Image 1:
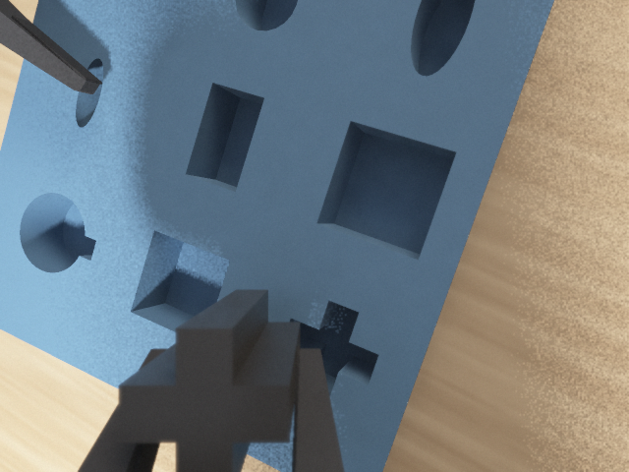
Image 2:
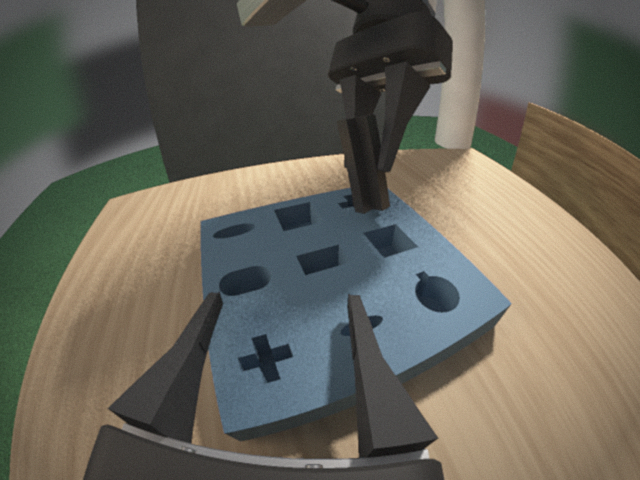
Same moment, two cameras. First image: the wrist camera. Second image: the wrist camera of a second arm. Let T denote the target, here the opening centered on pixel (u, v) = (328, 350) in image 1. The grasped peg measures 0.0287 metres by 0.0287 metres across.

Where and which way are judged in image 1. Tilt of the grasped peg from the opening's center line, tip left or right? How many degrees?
Left, 17°

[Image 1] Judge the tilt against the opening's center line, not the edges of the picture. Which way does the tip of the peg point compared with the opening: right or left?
Left

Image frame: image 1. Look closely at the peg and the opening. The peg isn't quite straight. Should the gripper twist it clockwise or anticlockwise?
clockwise

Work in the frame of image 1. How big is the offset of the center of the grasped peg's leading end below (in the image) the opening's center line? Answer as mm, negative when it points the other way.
-4.3

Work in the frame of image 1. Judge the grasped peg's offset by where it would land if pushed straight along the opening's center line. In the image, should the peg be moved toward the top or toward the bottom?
Bottom

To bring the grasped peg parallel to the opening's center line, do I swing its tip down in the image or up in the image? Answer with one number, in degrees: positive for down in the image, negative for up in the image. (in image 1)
-1

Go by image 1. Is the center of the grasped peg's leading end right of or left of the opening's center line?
Left

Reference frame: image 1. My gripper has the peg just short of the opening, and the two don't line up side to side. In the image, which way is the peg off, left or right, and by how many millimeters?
Left, 21.3 mm
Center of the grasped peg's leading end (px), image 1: (252, 338)
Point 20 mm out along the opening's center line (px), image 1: (308, 367)
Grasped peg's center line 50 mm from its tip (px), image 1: (223, 383)
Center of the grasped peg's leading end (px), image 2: (372, 206)
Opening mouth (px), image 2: (355, 202)
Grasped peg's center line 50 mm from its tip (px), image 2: (360, 142)
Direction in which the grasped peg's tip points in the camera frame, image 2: [0.22, 0.87, 0.44]
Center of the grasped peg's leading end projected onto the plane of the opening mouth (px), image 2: (371, 215)
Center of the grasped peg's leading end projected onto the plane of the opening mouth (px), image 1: (262, 332)
